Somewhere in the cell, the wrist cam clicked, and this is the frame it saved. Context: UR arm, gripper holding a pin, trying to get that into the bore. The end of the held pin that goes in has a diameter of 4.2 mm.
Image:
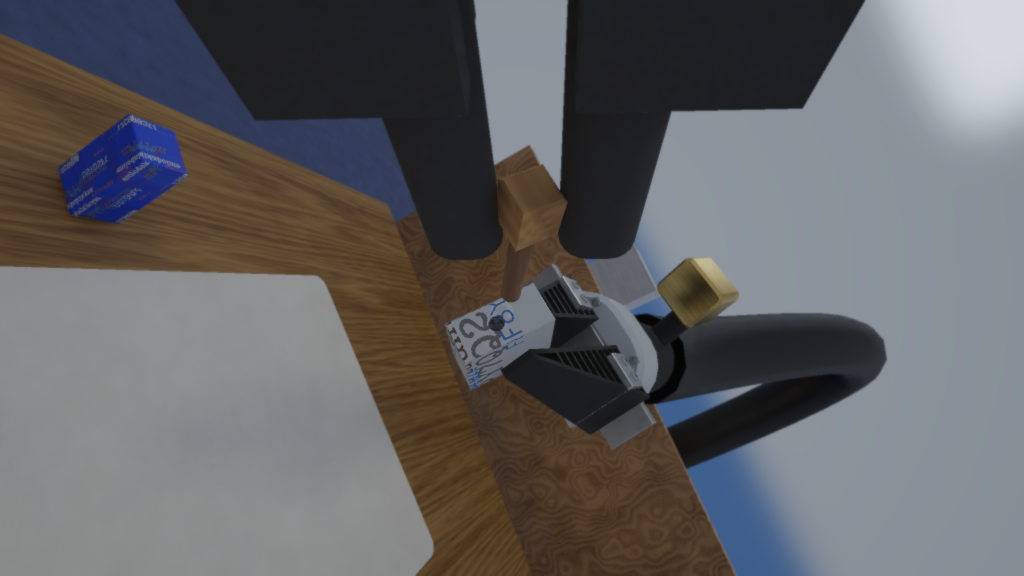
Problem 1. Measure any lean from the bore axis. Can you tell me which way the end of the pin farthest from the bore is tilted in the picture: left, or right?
Right

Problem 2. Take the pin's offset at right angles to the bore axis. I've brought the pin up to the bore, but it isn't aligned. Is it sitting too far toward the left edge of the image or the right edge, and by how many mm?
The right edge, 4.0 mm

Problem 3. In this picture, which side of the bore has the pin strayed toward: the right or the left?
It has strayed toward the right.

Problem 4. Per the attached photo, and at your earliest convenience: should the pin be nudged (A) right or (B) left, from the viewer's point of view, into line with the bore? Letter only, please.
B

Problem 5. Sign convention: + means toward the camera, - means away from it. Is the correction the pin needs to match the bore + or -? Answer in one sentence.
The correction is -.

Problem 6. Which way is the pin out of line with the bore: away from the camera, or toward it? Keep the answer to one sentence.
It is out of line toward the camera.
